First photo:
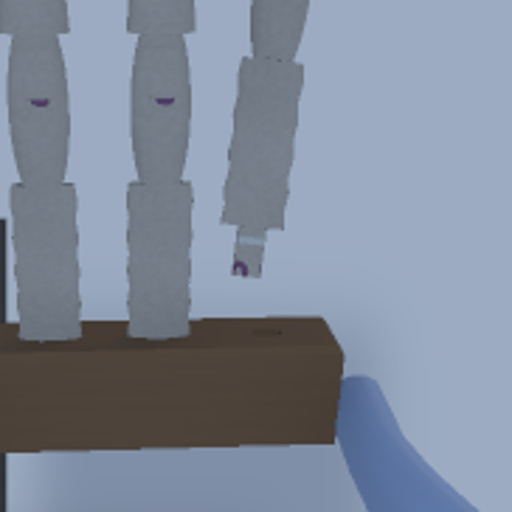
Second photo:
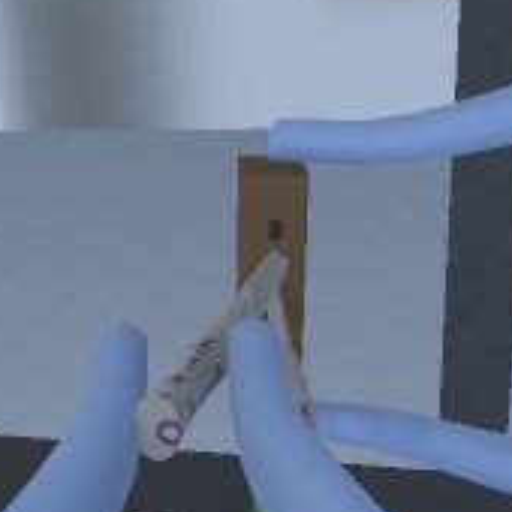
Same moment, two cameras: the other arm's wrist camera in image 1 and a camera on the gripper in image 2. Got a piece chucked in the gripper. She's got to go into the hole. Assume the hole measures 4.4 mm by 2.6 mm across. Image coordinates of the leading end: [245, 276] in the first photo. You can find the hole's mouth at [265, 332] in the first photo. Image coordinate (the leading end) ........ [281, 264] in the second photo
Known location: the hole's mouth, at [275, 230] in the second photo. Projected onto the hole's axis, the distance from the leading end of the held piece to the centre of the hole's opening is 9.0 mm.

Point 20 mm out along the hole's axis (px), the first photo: [274, 199]
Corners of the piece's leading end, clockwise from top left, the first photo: [230, 274], [258, 277], [261, 278], [233, 275]
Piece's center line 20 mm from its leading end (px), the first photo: [263, 133]
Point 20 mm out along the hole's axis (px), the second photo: [285, 270]
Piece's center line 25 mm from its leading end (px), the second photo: [251, 303]
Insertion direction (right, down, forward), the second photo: [0.00, -0.48, 0.88]
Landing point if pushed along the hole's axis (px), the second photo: [277, 247]
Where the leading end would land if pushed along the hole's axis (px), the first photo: [242, 333]
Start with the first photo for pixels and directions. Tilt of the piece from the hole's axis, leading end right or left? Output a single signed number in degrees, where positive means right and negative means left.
-4
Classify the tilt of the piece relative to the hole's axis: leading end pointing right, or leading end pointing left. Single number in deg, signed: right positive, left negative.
-4
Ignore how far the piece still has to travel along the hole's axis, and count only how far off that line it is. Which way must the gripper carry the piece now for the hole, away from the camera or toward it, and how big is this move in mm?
Away from the camera, 1.0 mm.
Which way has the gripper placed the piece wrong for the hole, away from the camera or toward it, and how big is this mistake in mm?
Toward the camera, 1.0 mm.
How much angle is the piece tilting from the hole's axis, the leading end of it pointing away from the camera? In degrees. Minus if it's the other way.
-18
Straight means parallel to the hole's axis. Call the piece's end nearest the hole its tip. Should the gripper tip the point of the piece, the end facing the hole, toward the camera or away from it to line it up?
Away from it
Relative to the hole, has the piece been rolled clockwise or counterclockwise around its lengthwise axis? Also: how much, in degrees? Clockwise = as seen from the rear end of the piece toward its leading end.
Hard to tell from this view: probably between 8° clockwise and 27° counterclockwise. A closer look or another angle would help.
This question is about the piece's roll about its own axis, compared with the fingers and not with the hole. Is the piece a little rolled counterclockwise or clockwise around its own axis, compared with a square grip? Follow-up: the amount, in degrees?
Hard to tell from this view: somewhere between 14° clockwise and 20° counterclockwise. I'd look again from closer, or from another side.
